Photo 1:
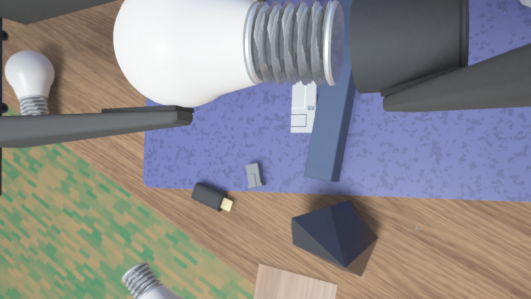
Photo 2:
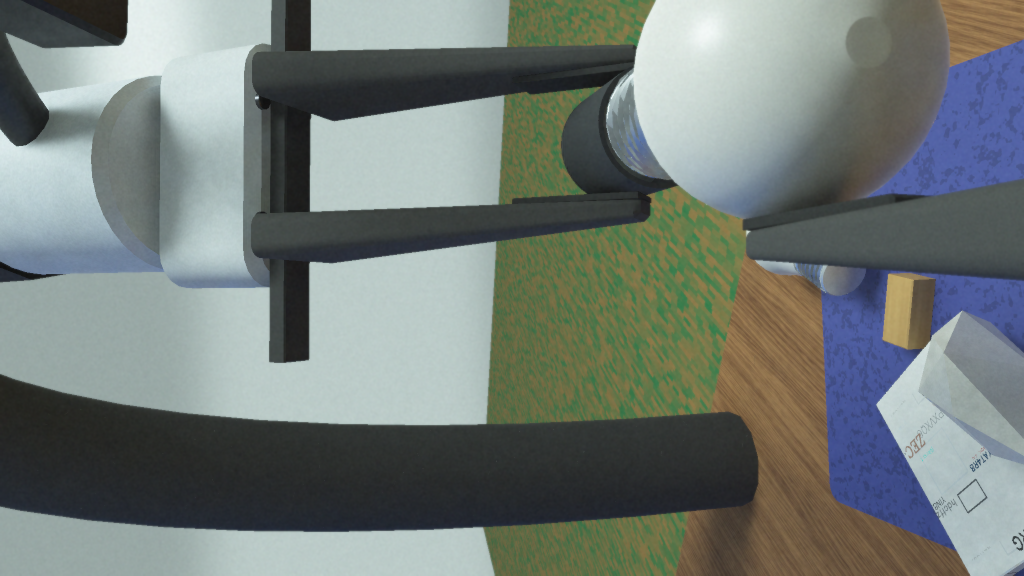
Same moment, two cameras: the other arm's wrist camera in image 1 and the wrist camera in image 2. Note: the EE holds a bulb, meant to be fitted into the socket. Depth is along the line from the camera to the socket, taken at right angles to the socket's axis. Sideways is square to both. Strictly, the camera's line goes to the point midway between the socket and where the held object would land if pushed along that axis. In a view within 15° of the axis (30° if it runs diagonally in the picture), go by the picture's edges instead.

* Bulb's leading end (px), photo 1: (337, 44)
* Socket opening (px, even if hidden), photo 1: (359, 45)
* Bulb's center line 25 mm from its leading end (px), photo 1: (260, 43)
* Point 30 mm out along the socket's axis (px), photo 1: (267, 54)
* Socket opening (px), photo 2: (658, 124)
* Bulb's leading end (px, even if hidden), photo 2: (660, 121)
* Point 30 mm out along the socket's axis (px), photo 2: (723, 92)
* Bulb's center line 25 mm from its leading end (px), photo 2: (706, 104)
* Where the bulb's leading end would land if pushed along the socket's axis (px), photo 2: (649, 126)
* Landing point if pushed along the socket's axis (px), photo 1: (357, 42)
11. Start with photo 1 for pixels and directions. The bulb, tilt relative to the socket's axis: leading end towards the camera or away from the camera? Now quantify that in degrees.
3° away
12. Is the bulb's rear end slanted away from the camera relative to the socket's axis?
No
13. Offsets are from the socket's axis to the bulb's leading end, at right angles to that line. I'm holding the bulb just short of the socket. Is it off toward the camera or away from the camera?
It's off toward the camera.
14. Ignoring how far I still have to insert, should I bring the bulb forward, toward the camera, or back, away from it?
I should bring it back.
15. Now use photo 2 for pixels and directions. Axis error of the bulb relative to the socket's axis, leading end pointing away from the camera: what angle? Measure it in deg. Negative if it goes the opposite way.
6
